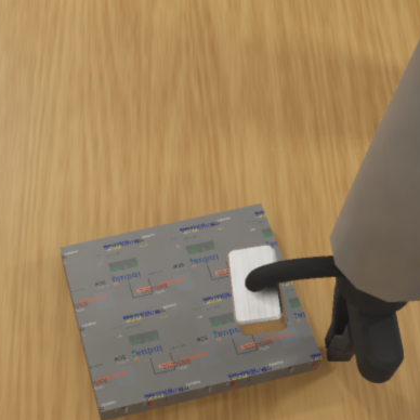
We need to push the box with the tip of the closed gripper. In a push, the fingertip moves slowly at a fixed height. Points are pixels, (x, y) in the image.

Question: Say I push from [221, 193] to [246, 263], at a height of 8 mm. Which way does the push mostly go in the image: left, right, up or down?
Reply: down

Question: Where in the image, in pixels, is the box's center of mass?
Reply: [185, 306]

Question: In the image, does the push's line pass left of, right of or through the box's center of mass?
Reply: Right of it

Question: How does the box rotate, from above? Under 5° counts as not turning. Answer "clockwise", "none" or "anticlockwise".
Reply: clockwise
